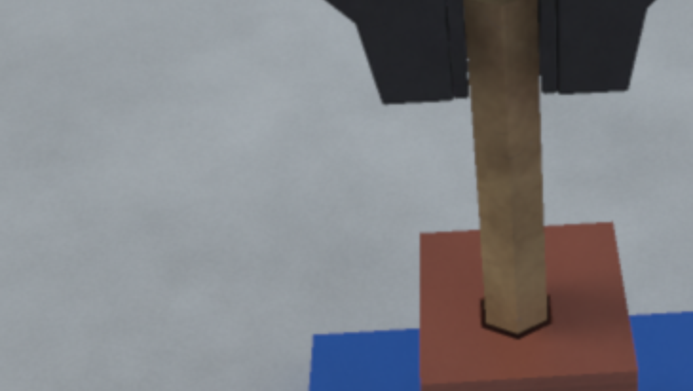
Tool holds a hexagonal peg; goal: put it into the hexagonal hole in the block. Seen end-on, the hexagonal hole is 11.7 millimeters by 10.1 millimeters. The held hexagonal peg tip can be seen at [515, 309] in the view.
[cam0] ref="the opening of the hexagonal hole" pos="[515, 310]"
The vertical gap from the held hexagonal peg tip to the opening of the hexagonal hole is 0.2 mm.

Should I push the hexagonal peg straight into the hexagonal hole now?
Yes. It's lined up and straight, so slide it straight in.
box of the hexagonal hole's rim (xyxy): [480, 285, 551, 337]
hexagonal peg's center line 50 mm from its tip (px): [500, 7]
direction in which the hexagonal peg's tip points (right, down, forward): [0.03, 0.74, 0.67]
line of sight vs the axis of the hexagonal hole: 47°
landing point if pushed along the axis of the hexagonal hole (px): [515, 310]
